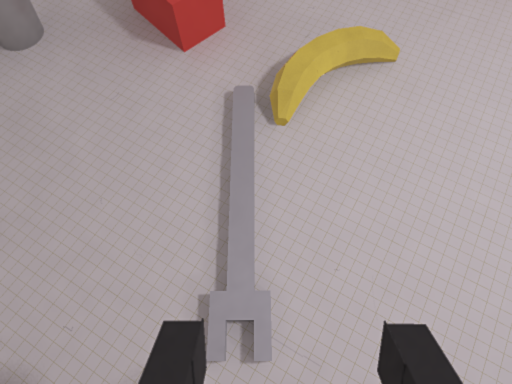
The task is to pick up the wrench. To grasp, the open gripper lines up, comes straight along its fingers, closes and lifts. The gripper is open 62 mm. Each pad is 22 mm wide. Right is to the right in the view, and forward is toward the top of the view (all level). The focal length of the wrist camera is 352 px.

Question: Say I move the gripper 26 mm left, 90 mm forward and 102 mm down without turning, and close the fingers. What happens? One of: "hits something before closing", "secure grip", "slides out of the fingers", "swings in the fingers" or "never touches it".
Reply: secure grip
